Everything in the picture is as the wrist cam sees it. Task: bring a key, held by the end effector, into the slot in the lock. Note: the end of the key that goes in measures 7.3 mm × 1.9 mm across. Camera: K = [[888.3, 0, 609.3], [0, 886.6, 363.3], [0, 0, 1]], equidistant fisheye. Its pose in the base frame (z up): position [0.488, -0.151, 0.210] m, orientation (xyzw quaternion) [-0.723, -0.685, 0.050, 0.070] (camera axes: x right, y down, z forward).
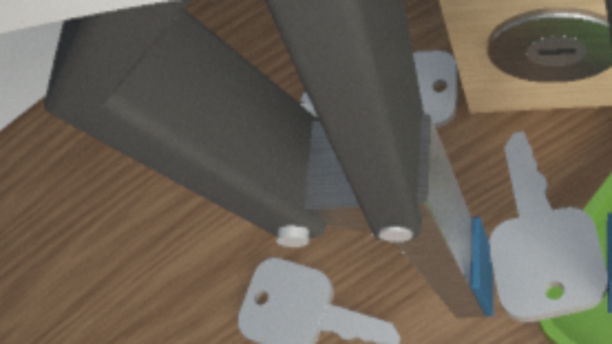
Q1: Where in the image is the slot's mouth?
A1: (556, 51)
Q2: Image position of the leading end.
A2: (519, 134)
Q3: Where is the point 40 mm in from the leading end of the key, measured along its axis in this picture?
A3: (557, 302)
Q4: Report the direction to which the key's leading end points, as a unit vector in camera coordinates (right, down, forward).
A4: [-0.23, -0.93, 0.29]
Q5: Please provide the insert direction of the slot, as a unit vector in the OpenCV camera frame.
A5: [-0.06, -0.98, 0.17]
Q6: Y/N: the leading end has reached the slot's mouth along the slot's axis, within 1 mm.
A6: No
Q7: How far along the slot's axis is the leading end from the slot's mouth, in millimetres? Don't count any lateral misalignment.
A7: 18.6 mm
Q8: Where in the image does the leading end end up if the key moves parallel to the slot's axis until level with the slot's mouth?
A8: (517, 59)
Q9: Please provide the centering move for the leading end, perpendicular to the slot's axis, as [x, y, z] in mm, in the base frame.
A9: [0.0, 8.8, 2.7]
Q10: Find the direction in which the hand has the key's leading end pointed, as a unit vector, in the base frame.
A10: [-0.98, -0.17, -0.14]
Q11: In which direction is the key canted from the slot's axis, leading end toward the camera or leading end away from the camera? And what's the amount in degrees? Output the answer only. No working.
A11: Away, 8°
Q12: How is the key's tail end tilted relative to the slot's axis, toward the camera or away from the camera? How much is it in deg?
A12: Toward, 8°
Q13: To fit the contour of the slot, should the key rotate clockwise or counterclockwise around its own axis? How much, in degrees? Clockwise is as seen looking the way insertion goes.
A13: Hard to tell from this view: probably between 5° clockwise and 25° counterclockwise. I'd look again from closer, or from another side.
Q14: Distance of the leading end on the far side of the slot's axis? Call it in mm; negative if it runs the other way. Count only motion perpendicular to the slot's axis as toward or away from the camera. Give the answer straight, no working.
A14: 3.0
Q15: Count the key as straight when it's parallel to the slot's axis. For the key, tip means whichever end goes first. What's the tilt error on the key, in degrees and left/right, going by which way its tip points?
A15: 9° left
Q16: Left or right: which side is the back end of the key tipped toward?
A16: Right
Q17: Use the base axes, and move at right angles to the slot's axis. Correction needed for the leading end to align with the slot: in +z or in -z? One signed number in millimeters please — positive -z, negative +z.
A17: -2.7
